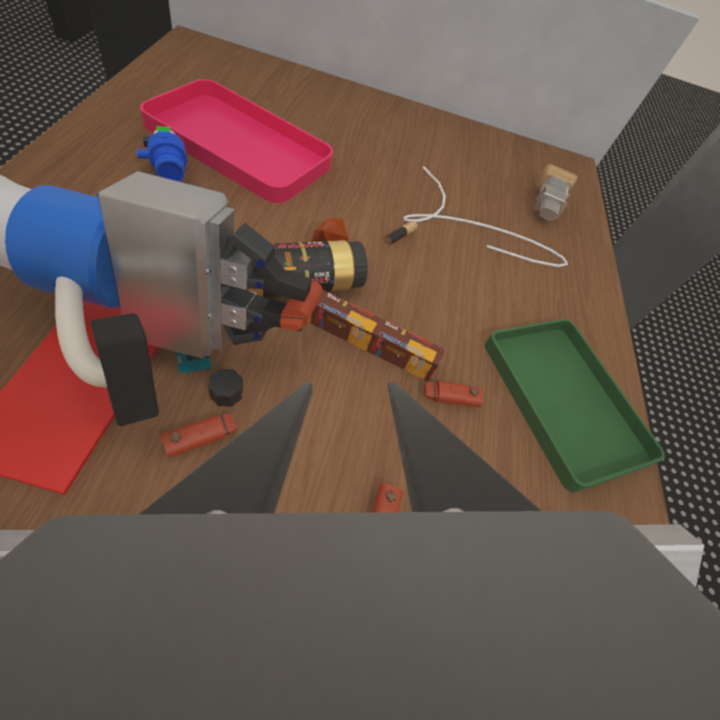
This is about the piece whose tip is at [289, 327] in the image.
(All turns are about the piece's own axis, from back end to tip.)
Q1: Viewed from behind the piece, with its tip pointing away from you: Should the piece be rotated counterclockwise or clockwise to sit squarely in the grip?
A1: Counterclockwise

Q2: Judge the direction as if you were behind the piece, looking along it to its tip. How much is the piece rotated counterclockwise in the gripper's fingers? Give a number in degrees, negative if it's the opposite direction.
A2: -13
